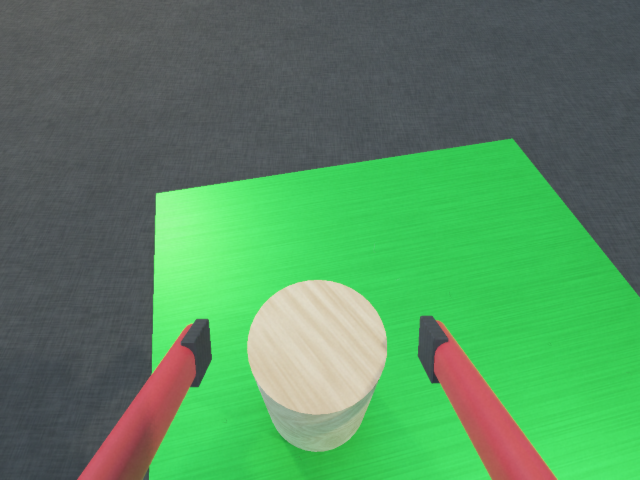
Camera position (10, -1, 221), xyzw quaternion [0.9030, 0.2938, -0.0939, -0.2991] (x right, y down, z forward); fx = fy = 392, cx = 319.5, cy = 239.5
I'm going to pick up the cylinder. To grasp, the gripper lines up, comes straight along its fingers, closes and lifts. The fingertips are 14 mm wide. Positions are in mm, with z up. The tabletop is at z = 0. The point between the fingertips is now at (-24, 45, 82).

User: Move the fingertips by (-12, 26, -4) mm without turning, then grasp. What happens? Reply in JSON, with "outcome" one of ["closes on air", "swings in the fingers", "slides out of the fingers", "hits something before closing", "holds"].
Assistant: {"outcome": "slides out of the fingers"}
